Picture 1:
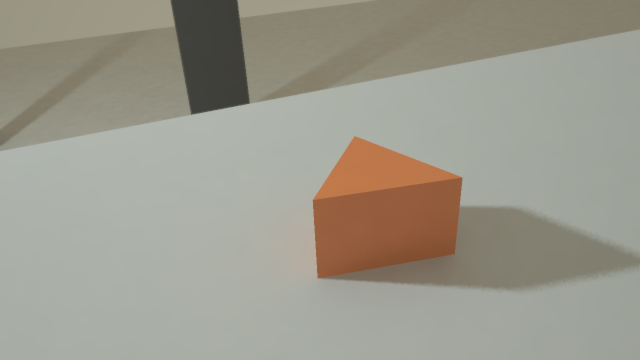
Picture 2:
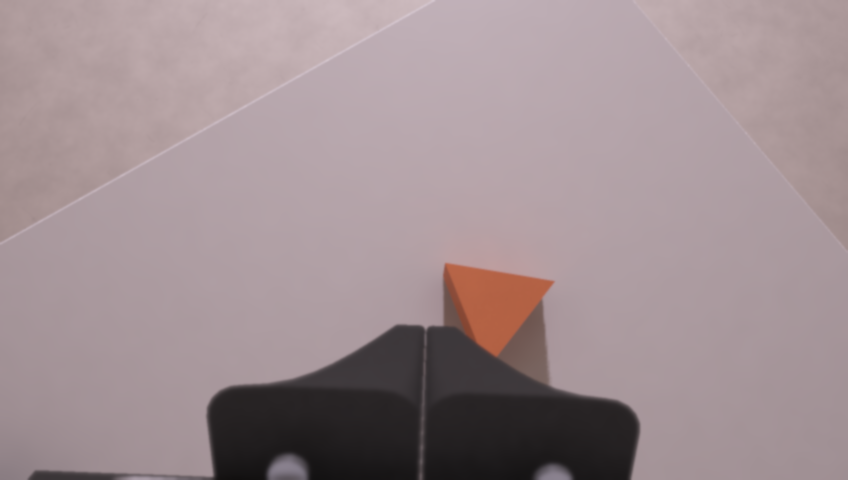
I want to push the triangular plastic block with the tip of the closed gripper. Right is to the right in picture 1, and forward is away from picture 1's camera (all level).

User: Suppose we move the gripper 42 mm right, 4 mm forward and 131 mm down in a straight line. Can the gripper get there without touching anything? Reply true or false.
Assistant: true
